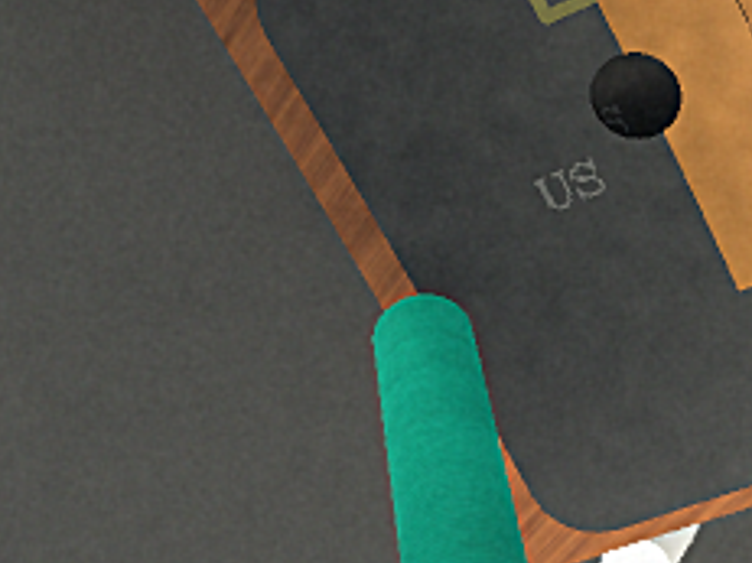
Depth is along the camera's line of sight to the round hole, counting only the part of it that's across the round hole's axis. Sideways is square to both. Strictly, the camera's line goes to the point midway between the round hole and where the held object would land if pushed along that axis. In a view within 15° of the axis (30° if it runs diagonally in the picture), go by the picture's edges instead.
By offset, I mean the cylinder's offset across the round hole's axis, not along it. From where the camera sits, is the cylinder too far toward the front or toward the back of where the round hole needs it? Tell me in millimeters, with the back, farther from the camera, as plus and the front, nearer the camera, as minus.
+23.3 mm
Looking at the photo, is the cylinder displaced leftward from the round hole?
Yes
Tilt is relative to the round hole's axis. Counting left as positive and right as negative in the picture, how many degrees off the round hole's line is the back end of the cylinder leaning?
-20°
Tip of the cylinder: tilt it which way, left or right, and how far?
20° to the right
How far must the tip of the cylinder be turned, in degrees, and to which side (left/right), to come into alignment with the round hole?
20 degrees, right
